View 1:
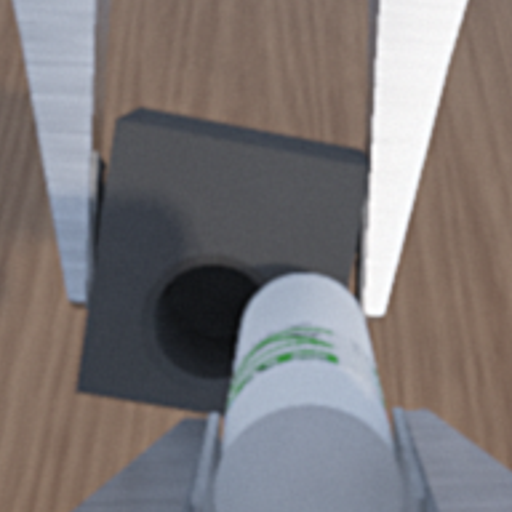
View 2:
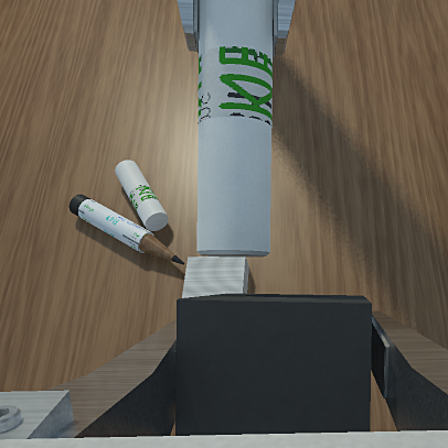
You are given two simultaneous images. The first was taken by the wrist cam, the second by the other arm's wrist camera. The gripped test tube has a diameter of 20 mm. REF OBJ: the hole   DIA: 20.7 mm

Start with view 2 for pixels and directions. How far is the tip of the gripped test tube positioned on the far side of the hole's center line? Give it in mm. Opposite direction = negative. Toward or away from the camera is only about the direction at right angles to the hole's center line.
-1.5
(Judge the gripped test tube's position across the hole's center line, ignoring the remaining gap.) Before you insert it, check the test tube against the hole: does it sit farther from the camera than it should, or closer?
Closer
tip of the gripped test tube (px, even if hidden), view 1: (304, 333)
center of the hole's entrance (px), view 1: (212, 325)
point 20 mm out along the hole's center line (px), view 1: (204, 355)
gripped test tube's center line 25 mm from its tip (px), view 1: (305, 375)
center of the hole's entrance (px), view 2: (289, 295)
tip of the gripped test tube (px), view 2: (233, 255)
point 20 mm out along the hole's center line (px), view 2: (290, 224)
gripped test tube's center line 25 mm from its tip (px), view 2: (234, 164)
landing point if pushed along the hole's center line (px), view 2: (233, 295)
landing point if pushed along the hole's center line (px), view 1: (303, 317)
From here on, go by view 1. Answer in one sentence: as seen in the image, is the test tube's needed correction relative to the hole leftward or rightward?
Its needed correction is leftward.
